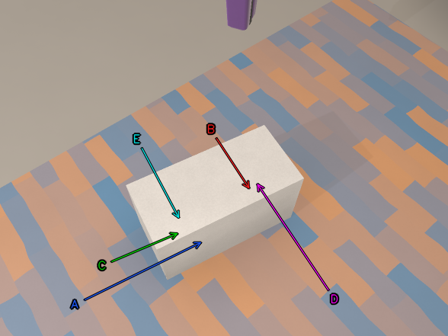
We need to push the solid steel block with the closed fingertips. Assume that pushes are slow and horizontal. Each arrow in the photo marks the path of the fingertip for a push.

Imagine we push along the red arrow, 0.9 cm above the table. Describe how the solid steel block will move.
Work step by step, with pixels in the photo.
The push goes from [216, 138] to [248, 187].
In the photo, it goes mostly down.
The center of mass is at [215, 202]. Projected to the push's height, it's at [215, 213].
The push's line passes right of the center of mass.
Pushing down, right of the center of mass, turns it clockwise.
Answer: It slides, and turns clockwise by about 25° (seen from above).
